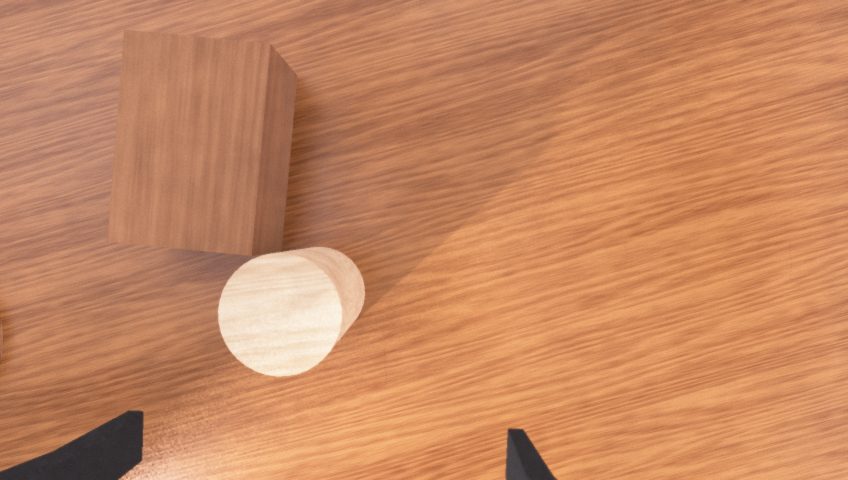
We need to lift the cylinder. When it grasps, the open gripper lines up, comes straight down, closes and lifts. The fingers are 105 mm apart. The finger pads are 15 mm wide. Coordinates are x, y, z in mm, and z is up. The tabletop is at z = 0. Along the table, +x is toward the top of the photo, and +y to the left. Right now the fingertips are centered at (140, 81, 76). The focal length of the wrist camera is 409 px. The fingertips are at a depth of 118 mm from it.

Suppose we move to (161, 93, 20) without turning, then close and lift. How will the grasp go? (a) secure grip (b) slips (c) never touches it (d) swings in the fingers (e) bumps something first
a

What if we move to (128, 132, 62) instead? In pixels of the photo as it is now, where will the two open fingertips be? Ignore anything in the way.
(18, 450) and (339, 466)

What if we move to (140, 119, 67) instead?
(39, 421) and (376, 437)

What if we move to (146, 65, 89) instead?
(170, 440) and (579, 460)
